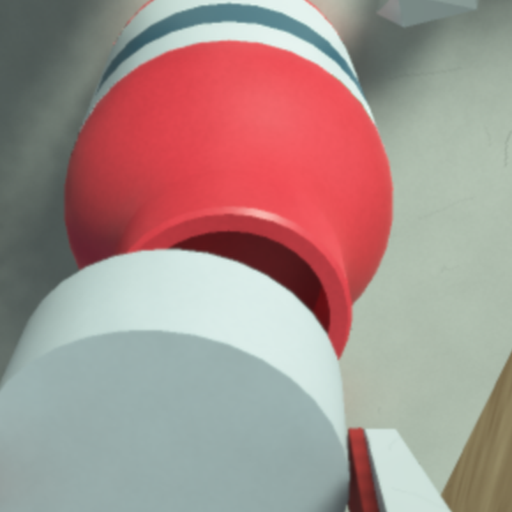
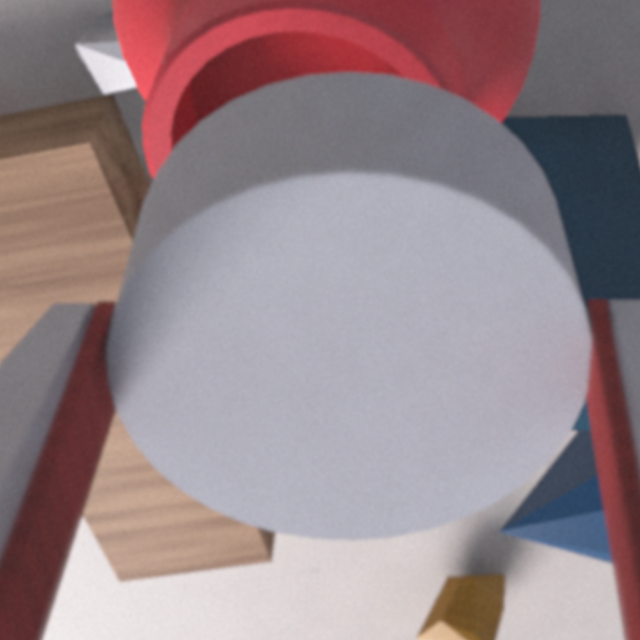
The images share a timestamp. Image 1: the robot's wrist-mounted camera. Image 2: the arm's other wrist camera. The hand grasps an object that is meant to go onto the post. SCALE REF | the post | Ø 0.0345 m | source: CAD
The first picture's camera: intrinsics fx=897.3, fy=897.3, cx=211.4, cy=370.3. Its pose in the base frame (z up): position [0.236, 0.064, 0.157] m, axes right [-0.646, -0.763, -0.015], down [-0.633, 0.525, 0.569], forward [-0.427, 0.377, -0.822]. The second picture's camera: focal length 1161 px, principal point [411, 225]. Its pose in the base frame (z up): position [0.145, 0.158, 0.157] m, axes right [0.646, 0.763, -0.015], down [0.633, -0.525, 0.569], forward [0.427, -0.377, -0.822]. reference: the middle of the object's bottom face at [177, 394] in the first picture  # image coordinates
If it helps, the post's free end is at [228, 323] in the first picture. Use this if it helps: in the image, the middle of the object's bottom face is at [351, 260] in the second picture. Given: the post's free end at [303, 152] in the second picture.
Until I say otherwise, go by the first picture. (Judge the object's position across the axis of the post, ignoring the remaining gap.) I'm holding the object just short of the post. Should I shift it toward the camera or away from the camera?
I should shift it away from the camera.
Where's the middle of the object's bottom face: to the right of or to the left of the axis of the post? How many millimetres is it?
6.2 mm left
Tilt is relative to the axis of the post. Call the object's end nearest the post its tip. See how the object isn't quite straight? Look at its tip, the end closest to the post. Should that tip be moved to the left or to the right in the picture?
Left
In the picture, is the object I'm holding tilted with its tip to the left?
No
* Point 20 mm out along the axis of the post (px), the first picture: [228, 410]
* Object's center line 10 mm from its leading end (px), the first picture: [168, 447]
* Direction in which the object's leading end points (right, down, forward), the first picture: [0.07, -0.57, 0.81]
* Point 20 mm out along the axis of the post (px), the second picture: [283, 263]
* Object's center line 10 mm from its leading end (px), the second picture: [352, 327]
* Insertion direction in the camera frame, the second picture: [0.01, -0.57, 0.82]
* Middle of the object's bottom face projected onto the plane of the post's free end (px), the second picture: [361, 160]
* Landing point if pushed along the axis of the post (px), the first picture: [183, 317]
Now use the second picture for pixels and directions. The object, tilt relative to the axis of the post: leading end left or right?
Left
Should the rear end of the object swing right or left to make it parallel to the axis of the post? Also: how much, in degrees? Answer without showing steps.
3.3° left
